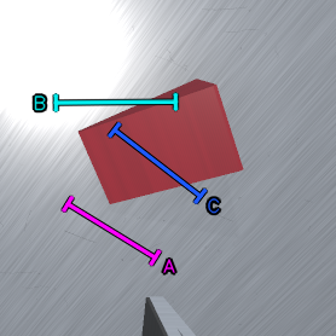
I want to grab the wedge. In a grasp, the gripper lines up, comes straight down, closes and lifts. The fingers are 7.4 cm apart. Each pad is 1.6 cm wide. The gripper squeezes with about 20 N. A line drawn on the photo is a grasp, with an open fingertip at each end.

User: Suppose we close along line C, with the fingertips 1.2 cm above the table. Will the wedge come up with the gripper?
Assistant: No.
